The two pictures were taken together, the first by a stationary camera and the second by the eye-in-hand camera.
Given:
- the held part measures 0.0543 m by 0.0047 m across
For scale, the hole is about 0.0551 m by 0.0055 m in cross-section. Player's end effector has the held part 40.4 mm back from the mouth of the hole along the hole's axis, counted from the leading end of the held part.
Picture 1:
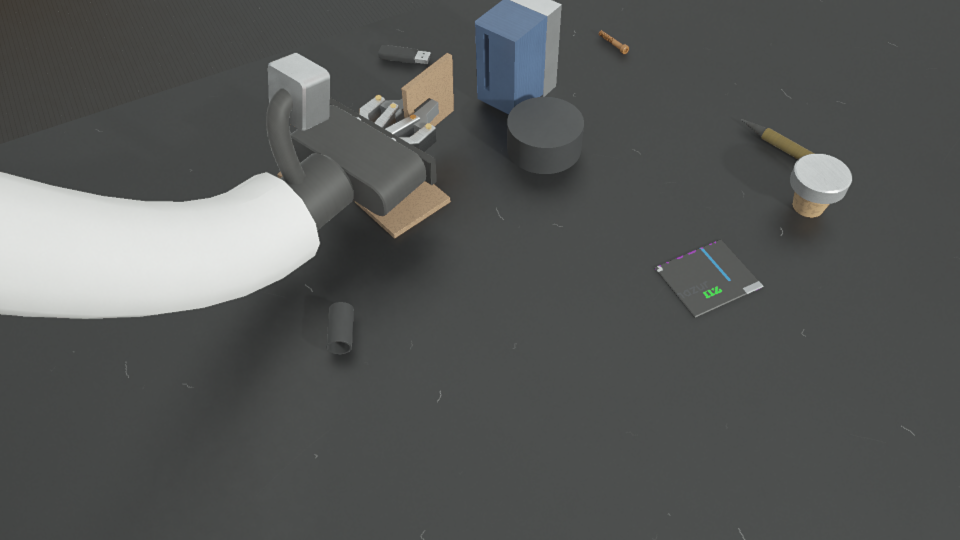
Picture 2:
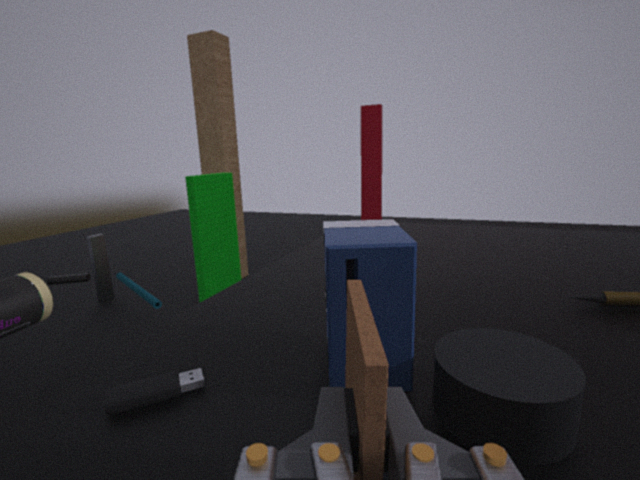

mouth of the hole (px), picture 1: [486, 63]
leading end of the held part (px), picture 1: [450, 82]
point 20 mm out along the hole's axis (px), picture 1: [470, 75]
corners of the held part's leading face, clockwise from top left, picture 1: [447, 52], [452, 55], [453, 110], [449, 107]
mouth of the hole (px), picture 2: [352, 315]
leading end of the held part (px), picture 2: [352, 351]
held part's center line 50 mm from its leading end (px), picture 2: [371, 467]
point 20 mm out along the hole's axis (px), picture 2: [356, 335]
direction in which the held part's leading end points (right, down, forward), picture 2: [0.00, -0.23, 0.97]
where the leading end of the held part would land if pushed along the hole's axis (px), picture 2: [344, 305]
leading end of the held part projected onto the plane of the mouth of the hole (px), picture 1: [482, 56]
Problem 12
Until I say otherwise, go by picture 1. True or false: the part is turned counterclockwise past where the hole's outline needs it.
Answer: False
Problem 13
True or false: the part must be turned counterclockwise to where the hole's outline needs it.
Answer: True
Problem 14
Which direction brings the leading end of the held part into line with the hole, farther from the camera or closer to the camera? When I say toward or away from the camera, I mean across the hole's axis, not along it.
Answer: farther
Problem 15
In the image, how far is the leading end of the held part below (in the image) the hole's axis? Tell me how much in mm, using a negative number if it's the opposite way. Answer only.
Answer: -5.8
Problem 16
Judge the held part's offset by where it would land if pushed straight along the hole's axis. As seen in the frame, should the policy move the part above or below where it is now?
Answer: Below
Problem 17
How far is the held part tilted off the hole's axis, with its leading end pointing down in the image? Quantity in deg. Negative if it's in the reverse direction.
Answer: 0
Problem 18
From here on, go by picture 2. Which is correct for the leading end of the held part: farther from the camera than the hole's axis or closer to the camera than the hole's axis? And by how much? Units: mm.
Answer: closer, 5.3 mm
